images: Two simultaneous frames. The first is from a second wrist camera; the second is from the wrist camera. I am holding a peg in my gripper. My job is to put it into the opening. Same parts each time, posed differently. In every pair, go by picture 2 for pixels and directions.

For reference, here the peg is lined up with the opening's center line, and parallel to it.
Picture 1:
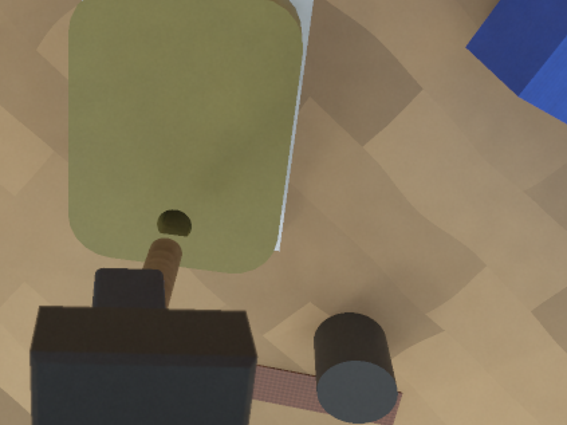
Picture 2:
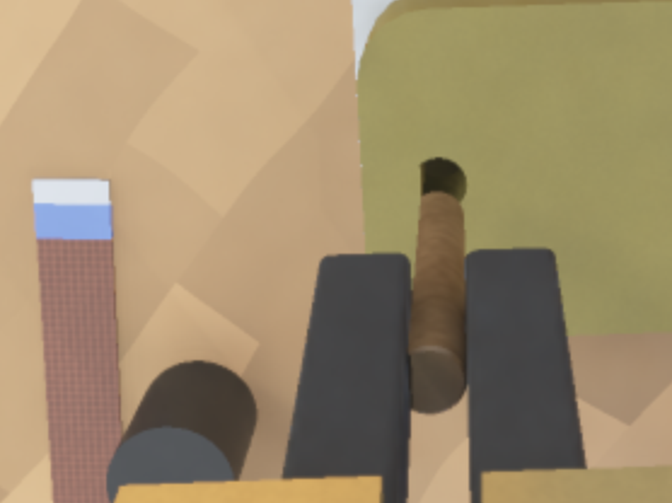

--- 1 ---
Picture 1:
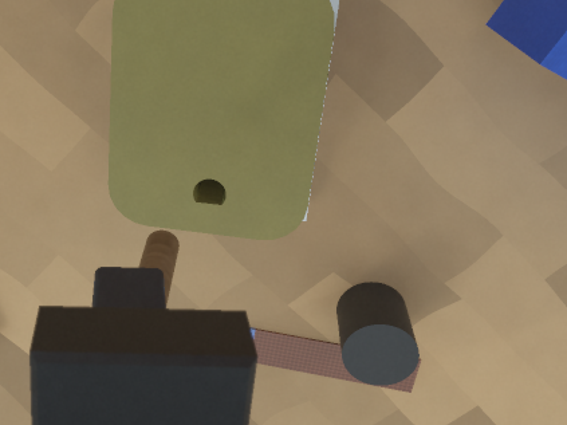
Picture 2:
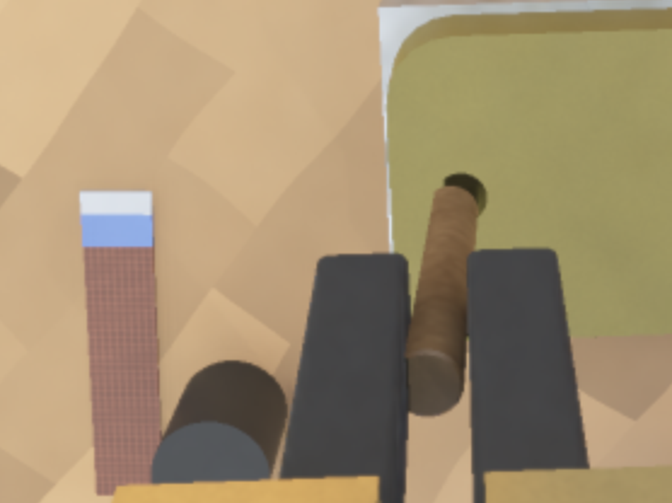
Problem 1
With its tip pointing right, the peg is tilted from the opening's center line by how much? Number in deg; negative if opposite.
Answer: 3
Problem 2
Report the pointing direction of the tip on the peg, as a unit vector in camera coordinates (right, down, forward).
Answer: [0.03, -0.23, 0.97]

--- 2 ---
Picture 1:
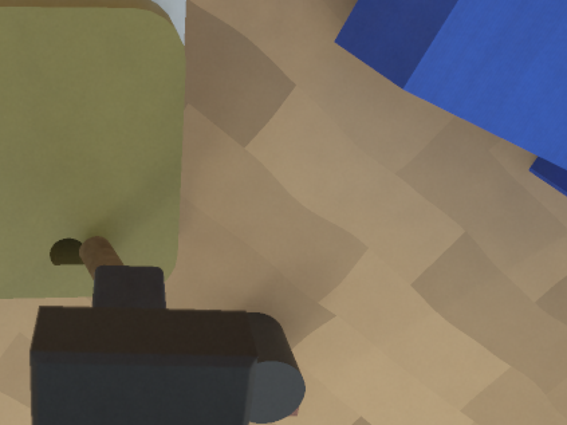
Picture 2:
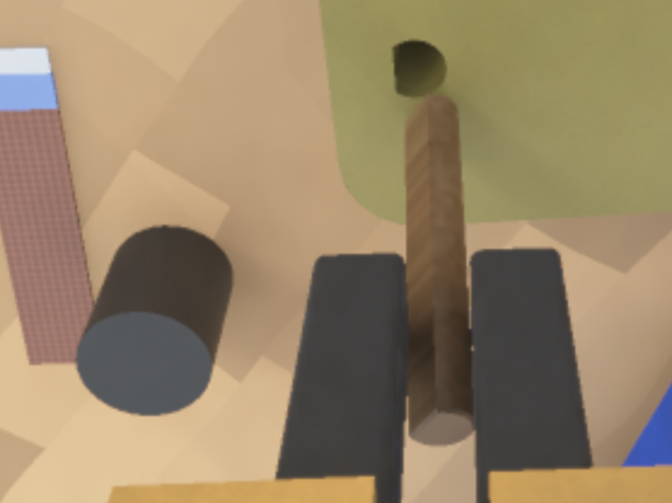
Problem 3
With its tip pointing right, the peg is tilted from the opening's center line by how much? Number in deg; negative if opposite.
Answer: -2
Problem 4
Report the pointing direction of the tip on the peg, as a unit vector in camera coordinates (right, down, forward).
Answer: [-0.05, -0.67, 0.74]

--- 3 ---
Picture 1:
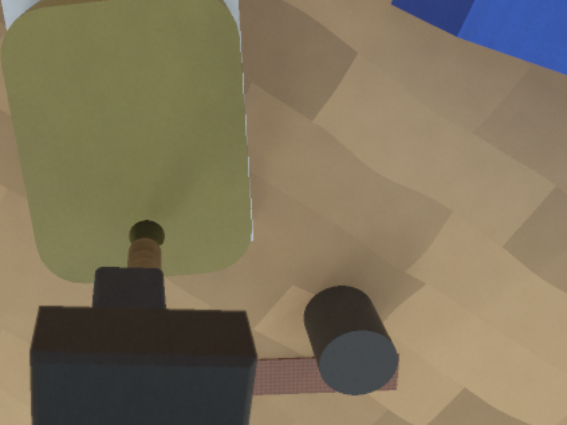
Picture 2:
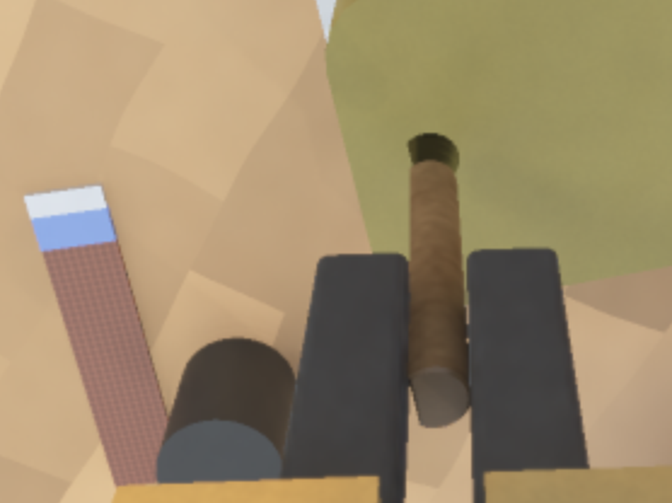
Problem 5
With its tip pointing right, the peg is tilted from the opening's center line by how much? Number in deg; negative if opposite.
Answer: 0
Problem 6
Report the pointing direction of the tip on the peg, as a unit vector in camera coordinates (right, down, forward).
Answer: [-0.05, -0.35, 0.93]

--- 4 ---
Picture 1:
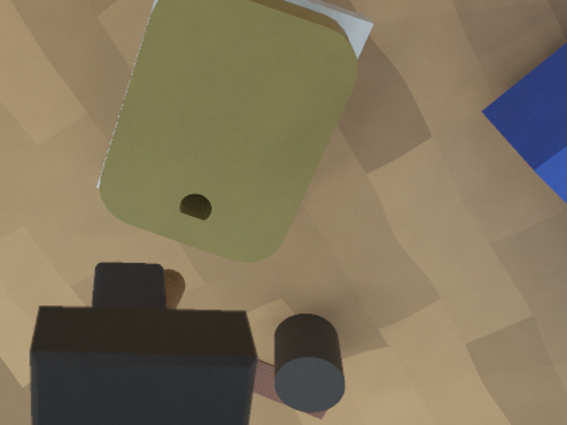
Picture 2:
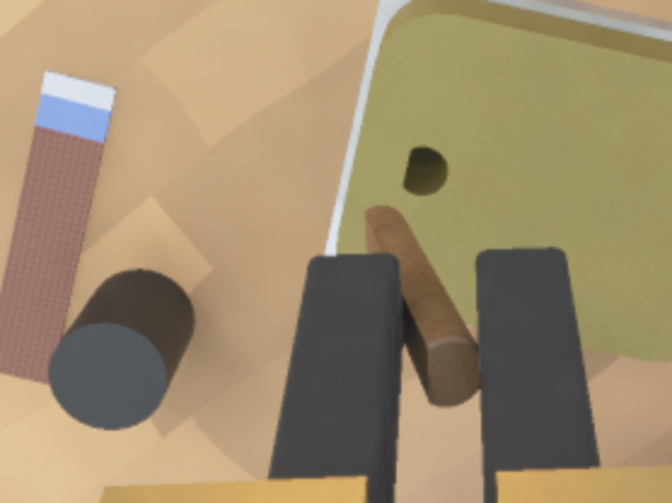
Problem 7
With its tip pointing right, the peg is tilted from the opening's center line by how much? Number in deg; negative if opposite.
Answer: -12
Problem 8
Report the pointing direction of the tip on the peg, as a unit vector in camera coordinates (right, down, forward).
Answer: [-0.23, -0.15, 0.96]
